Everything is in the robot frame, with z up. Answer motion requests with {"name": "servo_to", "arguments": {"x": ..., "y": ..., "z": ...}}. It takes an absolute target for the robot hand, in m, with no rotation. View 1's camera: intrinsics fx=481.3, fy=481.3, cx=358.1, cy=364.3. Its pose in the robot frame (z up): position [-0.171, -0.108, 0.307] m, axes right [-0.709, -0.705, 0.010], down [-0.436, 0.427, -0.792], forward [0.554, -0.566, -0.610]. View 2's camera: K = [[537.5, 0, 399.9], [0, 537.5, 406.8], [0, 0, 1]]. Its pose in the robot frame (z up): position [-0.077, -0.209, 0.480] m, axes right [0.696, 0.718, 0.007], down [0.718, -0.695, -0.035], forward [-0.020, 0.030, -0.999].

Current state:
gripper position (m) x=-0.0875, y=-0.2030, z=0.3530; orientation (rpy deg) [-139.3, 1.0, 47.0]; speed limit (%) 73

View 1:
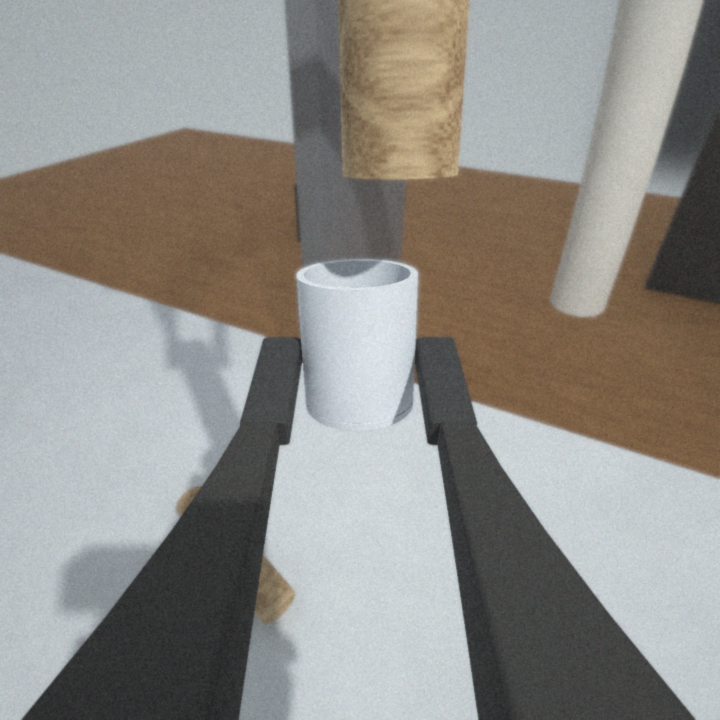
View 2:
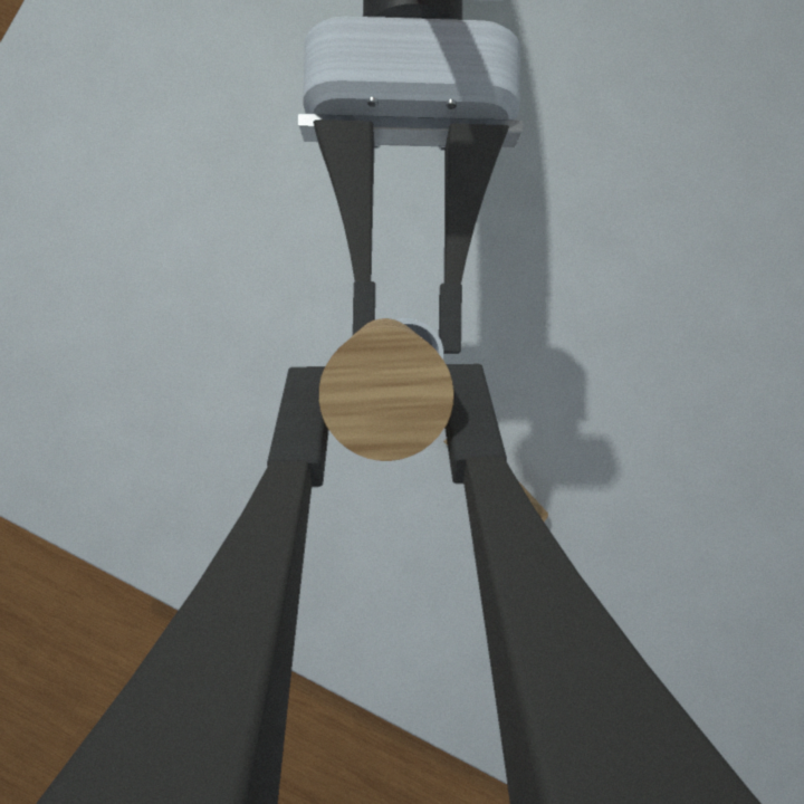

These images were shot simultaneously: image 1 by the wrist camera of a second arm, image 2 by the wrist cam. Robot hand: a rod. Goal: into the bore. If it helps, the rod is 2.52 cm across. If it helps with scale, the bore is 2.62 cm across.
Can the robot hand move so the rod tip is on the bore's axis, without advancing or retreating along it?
{"name": "servo_to", "arguments": {"x": -0.0786, "y": -0.1981, "z": 0.3521}}

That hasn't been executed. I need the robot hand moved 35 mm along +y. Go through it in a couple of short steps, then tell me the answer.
Now at x=-0.0875, y=-0.2030, z=0.3530
Move by x=0.0000, y=0.0350, z=0.0000
x: -0.0875 + 0.0000 = -0.0875
y: -0.2030 + 0.0350 = -0.1680
z: 0.3530 + 0.0000 = 0.3530
=> {"name": "servo_to", "arguments": {"x": -0.0875, "y": -0.1680, "z": 0.3530}}
